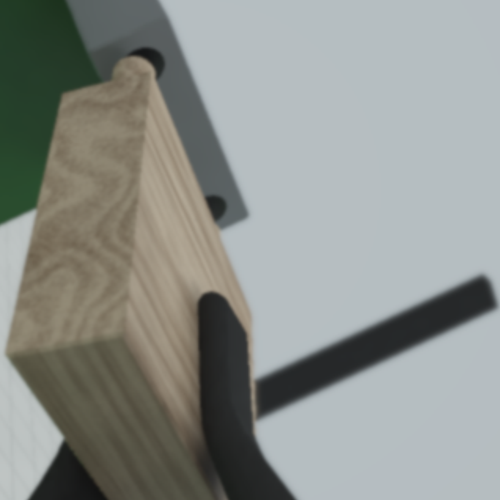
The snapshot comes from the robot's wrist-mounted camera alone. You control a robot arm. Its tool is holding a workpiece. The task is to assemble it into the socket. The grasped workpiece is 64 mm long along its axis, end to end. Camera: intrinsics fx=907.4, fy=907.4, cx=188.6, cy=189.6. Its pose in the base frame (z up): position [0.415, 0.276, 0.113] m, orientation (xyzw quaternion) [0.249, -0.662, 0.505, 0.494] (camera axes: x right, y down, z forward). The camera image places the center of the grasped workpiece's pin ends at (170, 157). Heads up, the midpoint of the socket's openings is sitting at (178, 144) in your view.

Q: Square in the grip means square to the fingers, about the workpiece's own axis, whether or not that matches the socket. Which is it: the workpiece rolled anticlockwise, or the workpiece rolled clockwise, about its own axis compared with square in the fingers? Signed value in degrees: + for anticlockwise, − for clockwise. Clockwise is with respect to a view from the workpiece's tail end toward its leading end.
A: -3
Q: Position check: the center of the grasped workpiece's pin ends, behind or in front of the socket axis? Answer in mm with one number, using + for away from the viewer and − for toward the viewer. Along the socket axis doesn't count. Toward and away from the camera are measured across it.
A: -1.8
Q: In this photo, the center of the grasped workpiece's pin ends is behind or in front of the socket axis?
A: in front
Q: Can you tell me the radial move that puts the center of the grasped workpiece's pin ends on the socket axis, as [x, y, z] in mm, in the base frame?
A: [-1.7, -0.6, 2.2]
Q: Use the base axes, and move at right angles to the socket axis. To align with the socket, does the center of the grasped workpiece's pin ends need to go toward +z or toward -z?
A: +z
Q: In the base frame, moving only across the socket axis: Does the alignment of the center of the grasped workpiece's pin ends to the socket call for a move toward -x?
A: yes
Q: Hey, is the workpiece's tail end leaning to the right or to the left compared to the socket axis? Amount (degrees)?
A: 17 degrees left
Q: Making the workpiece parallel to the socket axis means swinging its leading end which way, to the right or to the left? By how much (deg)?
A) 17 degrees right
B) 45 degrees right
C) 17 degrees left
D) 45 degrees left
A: C
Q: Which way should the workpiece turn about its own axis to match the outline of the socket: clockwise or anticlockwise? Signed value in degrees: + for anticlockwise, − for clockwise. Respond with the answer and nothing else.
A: 1
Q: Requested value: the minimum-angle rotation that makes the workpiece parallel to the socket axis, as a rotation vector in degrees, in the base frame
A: [16, 6, 6]
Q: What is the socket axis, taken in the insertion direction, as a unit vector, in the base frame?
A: [0.34, -0.94, 0.00]
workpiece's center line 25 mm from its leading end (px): (164, 257)
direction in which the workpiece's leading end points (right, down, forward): [0.03, -0.66, 0.75]
